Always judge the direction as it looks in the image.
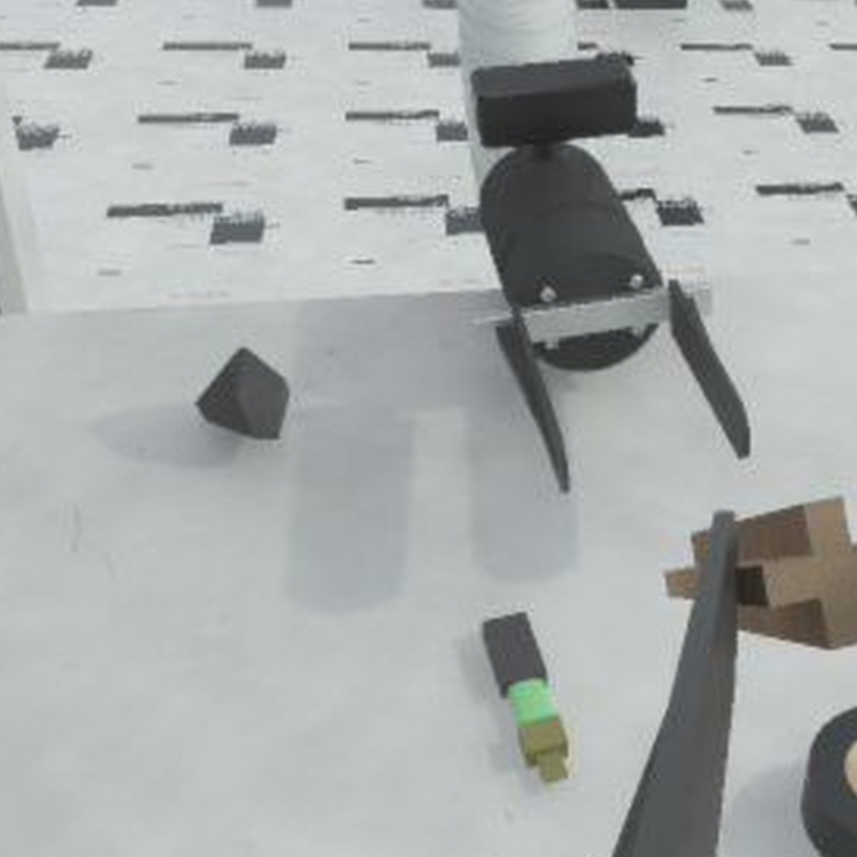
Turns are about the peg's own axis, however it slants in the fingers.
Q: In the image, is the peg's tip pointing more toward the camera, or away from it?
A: Away
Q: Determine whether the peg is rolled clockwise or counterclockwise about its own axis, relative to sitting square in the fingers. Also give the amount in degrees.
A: 10.9° counterclockwise
